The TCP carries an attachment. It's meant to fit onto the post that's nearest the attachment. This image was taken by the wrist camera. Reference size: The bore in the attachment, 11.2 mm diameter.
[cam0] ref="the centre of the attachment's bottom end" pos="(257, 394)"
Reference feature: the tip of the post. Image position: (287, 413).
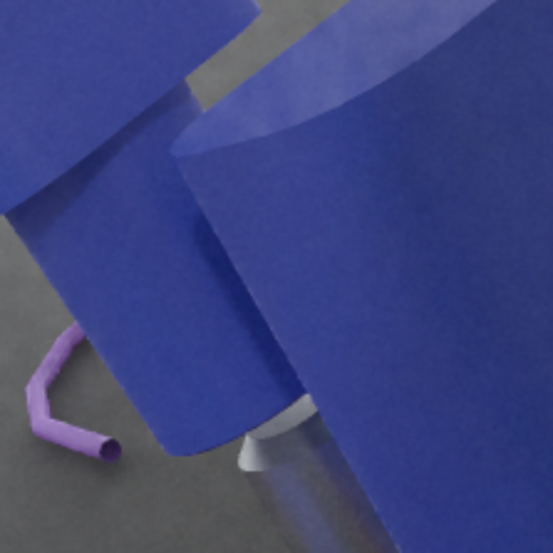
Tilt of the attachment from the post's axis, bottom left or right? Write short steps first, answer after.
Bottom at (257, 394)
30 mm back along its center line: (39, 68)
If it were straight, that would be at (59, 56)
The difference has a component of 22.9 px left
At about 13.92 px/mm, that's 22.9 / 13.92 = 1.6 mm
Its top leans asin(1.6 / 30) = 3° that way, so its bottom points right
Answer: right

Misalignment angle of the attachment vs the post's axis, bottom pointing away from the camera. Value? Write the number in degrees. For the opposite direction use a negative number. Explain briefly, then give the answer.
If it were straight, the attachment would be seen about 72° from end-on
It's seen about 75° from end-on
Its top leans 75 - 72 = 3° away from the camera, so its bottom points toward the camera
Answer: -3

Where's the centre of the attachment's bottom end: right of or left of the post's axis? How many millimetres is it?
1.3 mm left
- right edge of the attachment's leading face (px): (350, 335)
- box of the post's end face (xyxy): [247, 387, 328, 439]
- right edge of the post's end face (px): (327, 390)
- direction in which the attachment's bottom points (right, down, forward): [0.58, 0.79, 0.19]
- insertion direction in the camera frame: [0.54, 0.81, 0.25]
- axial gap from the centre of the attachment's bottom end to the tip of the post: 2.7 mm
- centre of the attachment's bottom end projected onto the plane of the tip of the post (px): (274, 424)
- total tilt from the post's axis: 4 deg
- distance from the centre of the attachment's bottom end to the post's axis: 1.4 mm
